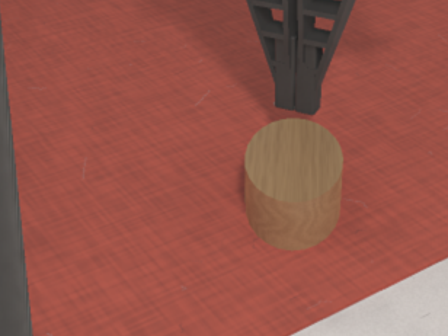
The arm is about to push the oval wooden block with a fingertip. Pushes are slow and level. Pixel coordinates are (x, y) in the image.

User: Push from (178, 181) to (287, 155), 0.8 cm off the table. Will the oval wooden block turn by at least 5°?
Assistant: Yes.
